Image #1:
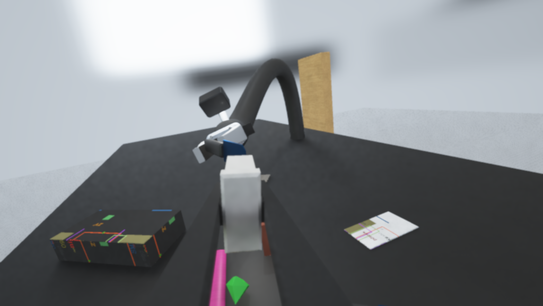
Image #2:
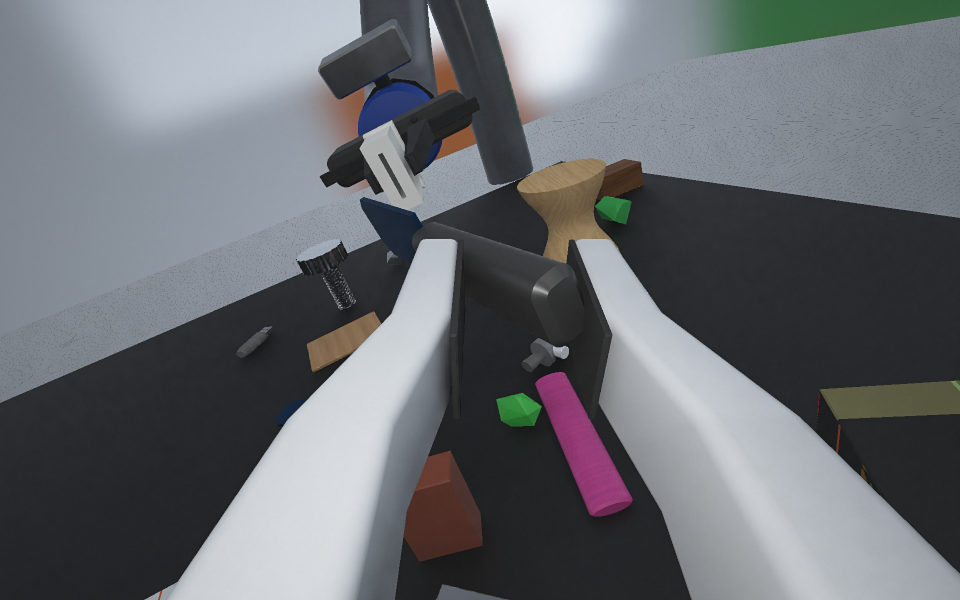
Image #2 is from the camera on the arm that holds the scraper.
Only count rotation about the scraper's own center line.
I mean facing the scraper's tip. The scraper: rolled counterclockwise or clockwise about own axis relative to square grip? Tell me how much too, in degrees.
Clockwise, 28 deg
